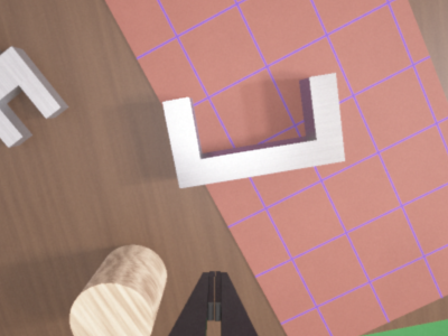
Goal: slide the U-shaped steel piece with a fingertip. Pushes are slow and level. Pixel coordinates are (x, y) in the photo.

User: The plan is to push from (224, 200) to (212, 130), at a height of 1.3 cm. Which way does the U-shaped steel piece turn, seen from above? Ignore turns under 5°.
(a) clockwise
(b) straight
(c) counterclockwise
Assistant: a
